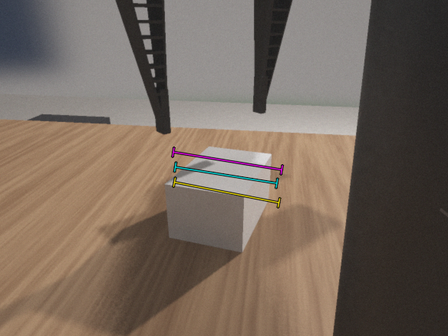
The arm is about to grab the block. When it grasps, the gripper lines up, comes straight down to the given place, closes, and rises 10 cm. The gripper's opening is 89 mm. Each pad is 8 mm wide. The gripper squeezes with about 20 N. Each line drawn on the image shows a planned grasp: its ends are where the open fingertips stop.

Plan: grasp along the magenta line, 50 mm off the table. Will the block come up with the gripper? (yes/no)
no
